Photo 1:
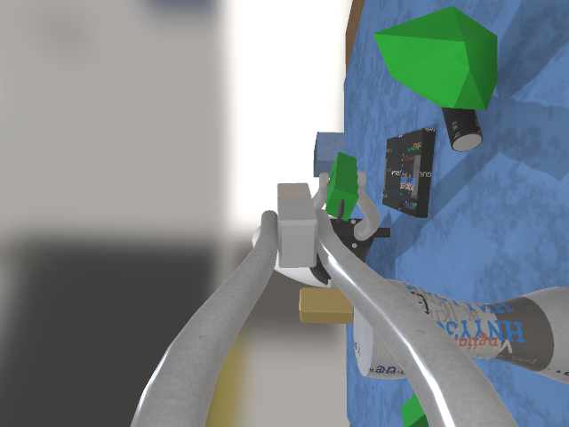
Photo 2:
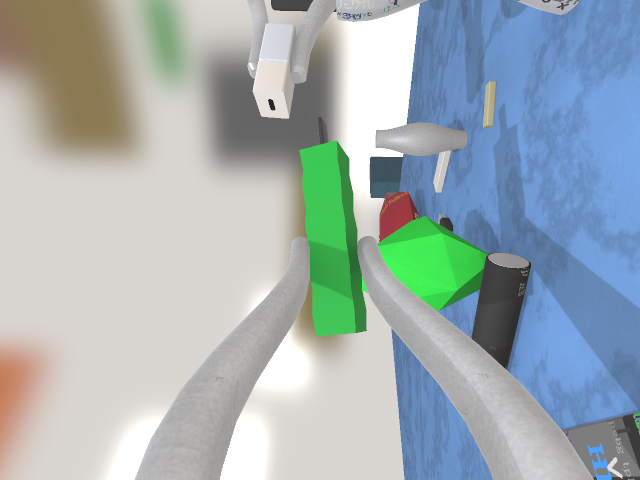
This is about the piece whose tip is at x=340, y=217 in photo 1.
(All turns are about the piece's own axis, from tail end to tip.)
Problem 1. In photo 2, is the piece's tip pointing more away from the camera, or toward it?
Away
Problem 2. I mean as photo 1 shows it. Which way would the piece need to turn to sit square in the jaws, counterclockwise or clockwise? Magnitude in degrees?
Counterclockwise, 21°
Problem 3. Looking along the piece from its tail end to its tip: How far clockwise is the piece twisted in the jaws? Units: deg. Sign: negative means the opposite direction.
-21
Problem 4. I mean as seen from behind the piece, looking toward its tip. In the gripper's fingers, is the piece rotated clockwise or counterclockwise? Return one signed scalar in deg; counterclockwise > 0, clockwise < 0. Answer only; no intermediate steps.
21
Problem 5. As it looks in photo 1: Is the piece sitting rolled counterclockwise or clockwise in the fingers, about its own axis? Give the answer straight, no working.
Clockwise
